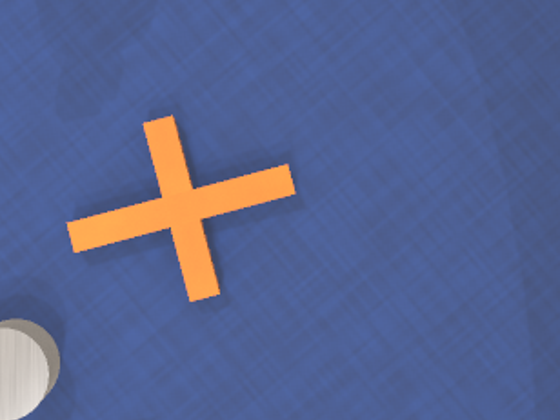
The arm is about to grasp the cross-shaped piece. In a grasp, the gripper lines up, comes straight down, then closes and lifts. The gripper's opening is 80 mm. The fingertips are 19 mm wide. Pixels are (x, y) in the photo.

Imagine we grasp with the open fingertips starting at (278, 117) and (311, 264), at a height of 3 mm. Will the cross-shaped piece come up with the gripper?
Yes
